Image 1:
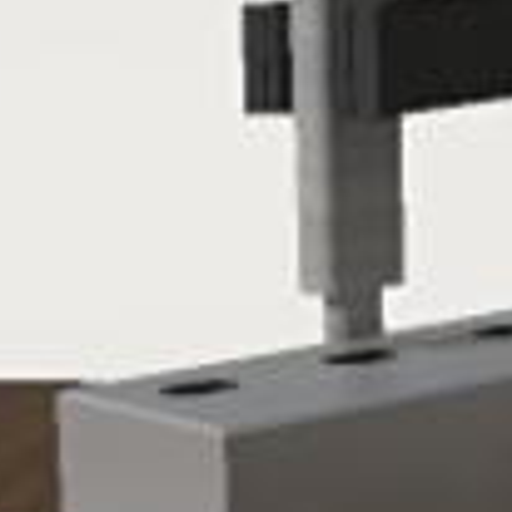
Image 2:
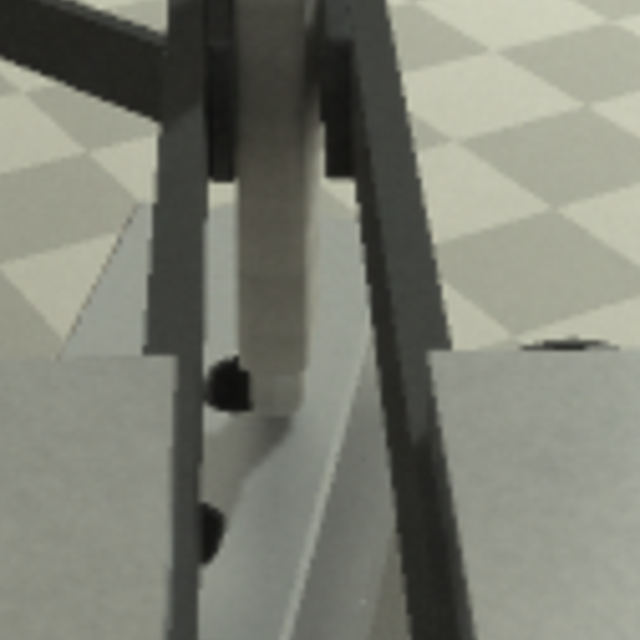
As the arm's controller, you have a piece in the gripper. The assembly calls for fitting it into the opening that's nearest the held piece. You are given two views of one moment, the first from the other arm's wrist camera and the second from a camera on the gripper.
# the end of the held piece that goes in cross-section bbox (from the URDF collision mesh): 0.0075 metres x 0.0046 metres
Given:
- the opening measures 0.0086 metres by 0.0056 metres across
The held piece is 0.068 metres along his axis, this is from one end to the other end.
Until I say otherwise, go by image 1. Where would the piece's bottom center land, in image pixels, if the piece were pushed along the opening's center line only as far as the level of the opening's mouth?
[354, 349]

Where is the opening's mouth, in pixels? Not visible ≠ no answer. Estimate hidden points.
[361, 357]

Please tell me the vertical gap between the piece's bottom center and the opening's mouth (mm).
1.3 mm

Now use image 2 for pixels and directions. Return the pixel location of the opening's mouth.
[238, 383]

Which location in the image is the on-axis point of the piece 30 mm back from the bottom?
[277, 77]

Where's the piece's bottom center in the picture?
[280, 393]

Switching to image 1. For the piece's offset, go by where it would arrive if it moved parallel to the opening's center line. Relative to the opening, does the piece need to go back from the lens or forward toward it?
Forward toward the lens, 5.2 mm.

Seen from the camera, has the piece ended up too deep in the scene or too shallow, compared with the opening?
Too deep

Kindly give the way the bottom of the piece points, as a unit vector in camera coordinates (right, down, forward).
[0.05, 0.98, 0.17]

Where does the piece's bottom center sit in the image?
[354, 337]

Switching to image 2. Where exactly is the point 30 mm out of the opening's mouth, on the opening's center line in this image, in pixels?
[234, 74]

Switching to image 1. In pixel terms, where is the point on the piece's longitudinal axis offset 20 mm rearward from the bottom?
[349, 161]

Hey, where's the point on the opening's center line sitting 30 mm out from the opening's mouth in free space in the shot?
[354, 86]

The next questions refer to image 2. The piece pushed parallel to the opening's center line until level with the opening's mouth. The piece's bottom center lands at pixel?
[280, 406]
